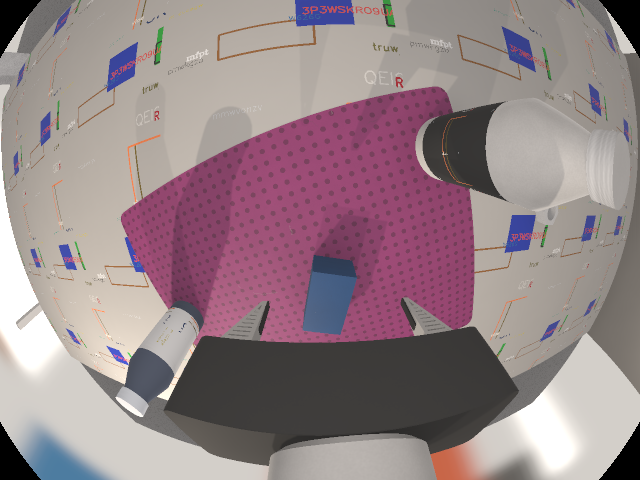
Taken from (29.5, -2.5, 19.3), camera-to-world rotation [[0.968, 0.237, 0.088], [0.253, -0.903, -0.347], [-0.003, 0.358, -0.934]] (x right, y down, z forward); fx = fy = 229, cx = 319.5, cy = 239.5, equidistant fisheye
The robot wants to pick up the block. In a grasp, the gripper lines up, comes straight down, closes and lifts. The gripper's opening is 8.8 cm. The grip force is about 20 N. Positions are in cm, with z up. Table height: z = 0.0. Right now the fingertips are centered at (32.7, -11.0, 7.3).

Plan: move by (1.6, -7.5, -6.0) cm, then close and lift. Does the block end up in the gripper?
No

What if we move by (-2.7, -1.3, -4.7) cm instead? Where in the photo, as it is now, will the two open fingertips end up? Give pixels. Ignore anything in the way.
(247, 275) and (349, 274)

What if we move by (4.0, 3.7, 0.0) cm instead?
(344, 271) and (468, 265)
